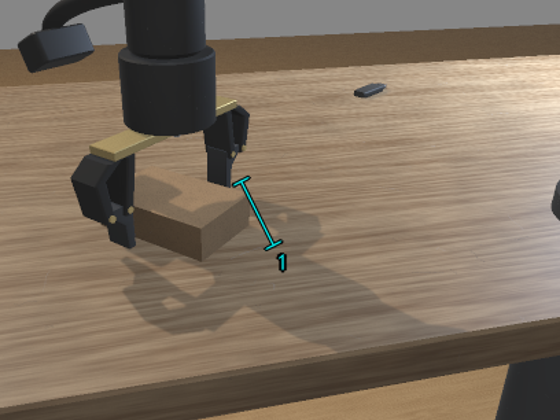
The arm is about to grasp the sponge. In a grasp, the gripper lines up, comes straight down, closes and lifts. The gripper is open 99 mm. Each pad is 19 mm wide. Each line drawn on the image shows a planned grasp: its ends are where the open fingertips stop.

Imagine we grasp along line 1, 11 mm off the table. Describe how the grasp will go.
It slips out as the fingers close.
